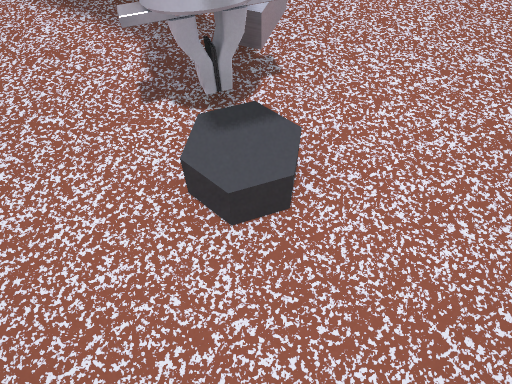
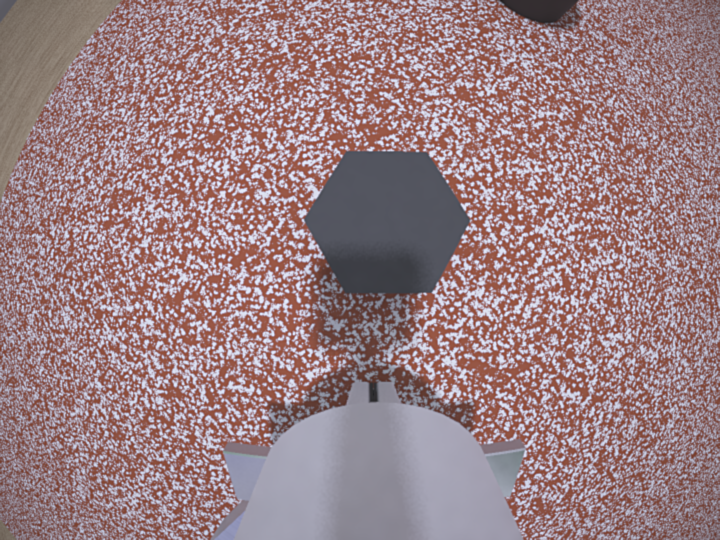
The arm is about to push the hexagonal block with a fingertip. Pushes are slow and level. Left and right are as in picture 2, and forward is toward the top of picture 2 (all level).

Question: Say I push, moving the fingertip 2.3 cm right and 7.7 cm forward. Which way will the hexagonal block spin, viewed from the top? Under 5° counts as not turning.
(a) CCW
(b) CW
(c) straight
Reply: a

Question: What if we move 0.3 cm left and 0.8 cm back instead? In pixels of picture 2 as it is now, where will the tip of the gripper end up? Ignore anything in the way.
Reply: (366, 419)

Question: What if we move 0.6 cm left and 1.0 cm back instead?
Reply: (358, 423)

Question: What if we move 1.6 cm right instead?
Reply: (409, 401)

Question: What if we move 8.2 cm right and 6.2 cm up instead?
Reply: (625, 436)
